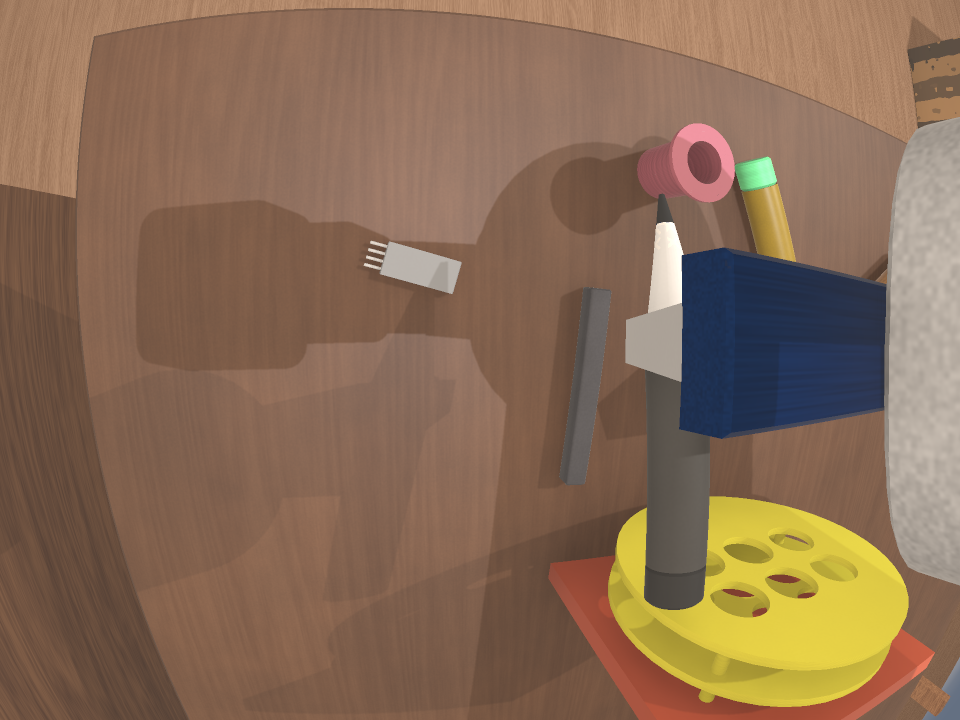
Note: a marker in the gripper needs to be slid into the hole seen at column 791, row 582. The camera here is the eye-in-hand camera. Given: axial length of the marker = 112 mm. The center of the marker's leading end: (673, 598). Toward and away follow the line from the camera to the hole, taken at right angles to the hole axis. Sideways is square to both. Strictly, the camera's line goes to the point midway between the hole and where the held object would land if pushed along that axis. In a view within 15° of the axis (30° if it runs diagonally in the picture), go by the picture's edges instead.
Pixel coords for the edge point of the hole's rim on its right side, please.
(818, 588)
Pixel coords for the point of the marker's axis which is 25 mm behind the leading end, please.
(677, 514)
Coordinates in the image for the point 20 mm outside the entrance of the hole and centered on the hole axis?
(809, 531)
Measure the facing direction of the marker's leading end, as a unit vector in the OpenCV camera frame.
[0.03, 1.00, -0.05]
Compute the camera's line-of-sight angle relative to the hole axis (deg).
62
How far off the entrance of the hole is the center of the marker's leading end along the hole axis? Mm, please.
7.6 mm
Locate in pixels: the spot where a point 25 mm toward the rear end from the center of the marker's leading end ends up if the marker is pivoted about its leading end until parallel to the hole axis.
(694, 521)
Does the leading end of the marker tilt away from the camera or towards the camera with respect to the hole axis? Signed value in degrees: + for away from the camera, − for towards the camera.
-7
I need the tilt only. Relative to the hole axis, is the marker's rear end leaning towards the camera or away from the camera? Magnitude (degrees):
7° away
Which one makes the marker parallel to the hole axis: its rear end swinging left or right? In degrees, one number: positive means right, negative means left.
+12
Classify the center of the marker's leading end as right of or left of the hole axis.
Left
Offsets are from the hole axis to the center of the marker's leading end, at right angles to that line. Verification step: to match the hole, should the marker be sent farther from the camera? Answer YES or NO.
YES
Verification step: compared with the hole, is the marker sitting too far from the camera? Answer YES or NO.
NO
